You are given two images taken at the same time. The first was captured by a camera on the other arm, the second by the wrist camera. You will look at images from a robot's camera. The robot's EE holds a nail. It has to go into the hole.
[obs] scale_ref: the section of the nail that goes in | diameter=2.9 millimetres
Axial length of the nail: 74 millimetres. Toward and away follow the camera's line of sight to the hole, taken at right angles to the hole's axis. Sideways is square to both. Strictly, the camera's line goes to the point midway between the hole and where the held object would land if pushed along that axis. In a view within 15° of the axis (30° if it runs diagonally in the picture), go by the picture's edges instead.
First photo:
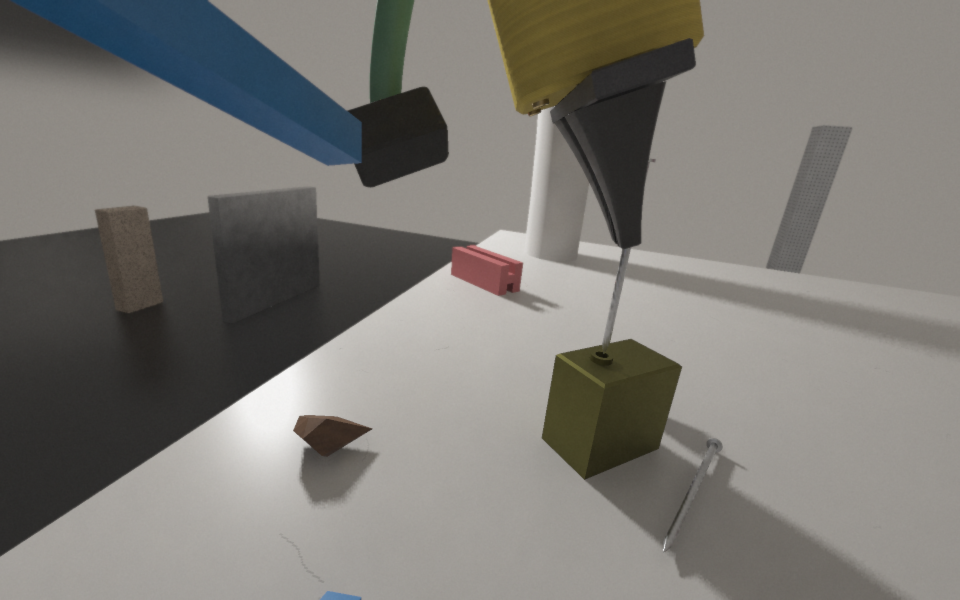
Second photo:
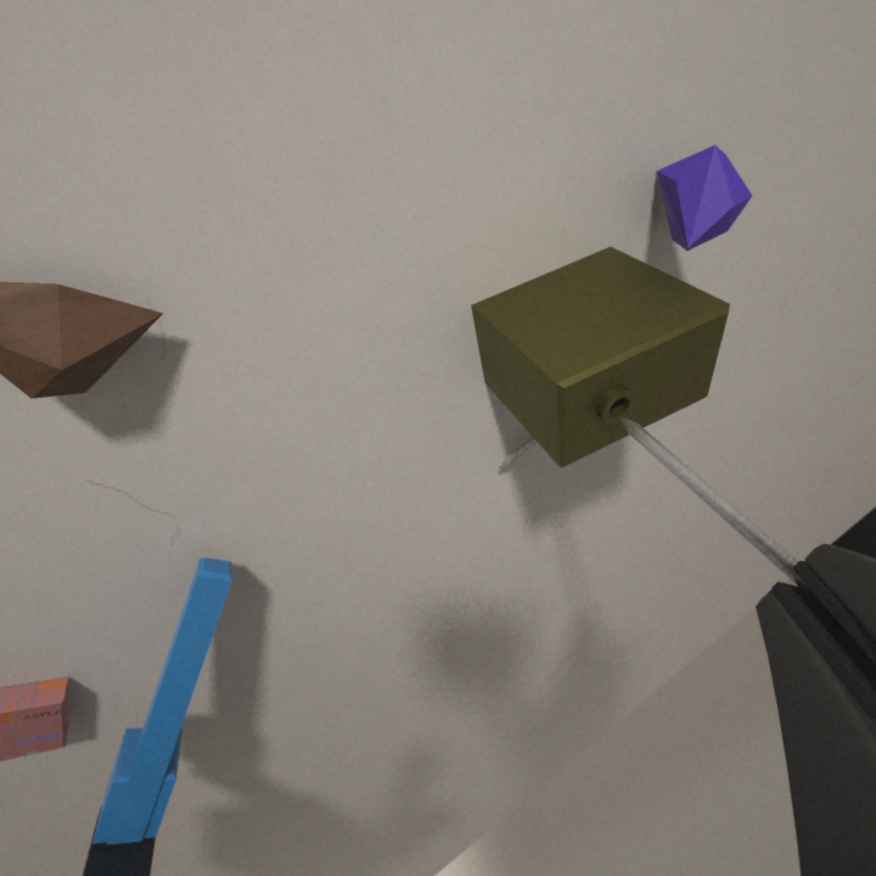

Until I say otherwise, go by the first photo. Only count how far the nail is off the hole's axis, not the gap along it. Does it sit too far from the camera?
No.
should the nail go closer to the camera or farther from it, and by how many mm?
farther from the camera, 1.5 mm
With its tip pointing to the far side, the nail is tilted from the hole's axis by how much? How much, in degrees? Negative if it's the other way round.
1
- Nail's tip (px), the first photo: (603, 353)
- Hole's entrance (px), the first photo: (602, 354)
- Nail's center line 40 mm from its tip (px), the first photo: (624, 256)
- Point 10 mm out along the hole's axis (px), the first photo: (606, 332)
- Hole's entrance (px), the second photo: (619, 407)
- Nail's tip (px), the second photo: (619, 416)
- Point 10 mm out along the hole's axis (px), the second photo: (650, 433)
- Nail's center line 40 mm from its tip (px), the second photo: (775, 553)
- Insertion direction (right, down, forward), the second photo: [-0.39, -0.60, 0.70]
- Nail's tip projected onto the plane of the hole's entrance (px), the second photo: (615, 413)
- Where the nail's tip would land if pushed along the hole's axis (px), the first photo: (603, 356)
